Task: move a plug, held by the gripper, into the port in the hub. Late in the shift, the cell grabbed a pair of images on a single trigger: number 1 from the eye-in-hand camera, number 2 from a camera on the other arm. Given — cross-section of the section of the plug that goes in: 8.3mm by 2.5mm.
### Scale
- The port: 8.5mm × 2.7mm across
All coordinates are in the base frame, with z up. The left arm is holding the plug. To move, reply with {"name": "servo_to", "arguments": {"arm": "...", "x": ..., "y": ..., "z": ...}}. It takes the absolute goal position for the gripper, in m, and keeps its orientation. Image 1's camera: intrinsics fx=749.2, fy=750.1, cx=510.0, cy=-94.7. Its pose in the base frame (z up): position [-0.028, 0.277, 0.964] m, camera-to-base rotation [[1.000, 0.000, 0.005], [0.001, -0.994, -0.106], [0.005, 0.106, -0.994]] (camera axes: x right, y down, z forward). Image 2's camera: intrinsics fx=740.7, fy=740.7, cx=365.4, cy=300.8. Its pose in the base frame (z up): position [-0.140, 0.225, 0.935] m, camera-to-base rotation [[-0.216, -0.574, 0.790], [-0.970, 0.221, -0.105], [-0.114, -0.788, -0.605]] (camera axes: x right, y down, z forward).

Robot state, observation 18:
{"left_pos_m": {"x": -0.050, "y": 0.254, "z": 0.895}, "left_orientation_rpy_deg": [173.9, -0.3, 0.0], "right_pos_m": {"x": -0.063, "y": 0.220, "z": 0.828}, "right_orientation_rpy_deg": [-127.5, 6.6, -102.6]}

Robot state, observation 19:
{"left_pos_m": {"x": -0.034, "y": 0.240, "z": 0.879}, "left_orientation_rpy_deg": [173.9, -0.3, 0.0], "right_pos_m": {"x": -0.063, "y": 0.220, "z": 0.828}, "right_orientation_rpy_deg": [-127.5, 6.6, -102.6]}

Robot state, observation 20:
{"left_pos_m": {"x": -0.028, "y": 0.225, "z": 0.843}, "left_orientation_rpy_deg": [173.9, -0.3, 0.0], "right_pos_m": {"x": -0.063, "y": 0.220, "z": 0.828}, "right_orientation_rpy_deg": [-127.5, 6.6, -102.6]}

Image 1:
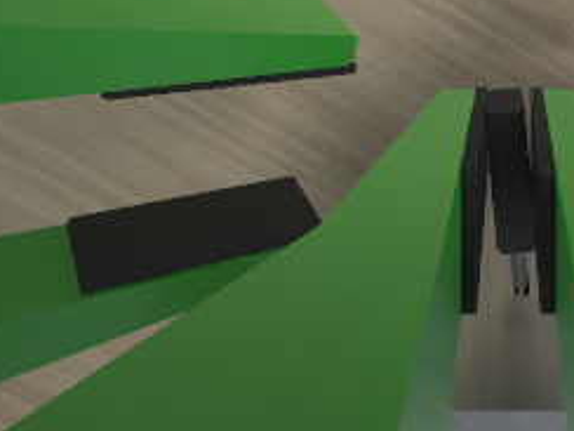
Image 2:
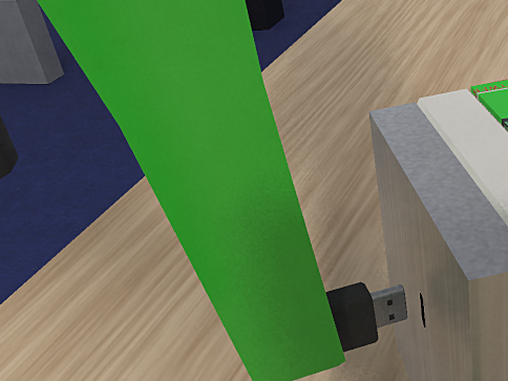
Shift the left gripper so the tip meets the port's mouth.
{"name": "servo_to", "arguments": {"arm": "left", "x": -0.028, "y": 0.221, "z": 0.840}}
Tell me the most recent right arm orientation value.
[-127.5, 6.6, -102.6]
